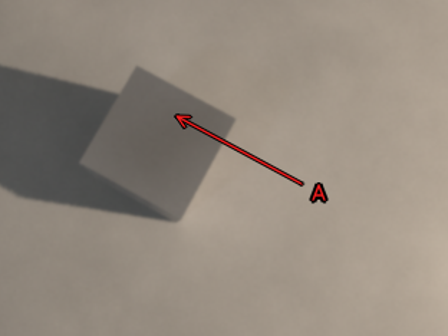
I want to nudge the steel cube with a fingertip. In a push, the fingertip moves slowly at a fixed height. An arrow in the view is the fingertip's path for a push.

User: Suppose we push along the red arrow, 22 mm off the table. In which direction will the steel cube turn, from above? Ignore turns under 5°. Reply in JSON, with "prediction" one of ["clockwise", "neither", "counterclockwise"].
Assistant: {"prediction": "counterclockwise"}
